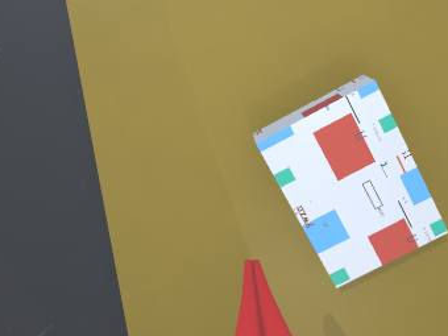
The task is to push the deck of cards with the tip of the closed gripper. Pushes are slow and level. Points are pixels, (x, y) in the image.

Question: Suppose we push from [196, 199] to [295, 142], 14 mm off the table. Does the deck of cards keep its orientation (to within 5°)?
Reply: No.

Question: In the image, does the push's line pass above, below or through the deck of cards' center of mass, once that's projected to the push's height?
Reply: Above it

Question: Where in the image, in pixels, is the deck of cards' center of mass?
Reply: [349, 182]
